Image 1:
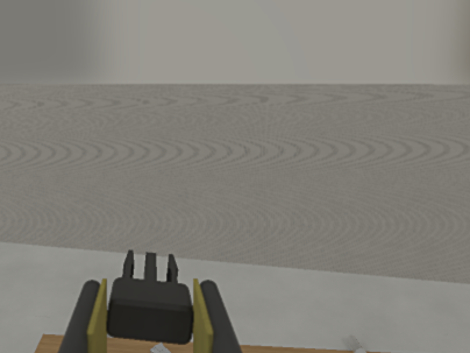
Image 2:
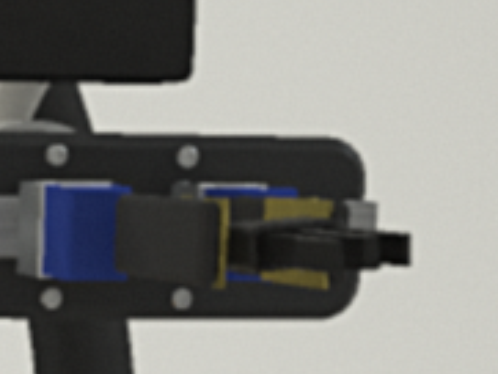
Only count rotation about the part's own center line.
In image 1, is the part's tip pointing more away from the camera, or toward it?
away
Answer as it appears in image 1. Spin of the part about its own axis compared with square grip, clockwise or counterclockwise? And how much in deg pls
6° clockwise
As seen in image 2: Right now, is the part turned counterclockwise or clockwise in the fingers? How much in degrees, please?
6° counterclockwise
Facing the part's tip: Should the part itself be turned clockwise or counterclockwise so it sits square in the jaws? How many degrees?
6° clockwise
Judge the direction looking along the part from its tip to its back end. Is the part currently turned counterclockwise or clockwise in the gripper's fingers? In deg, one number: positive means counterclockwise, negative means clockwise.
6
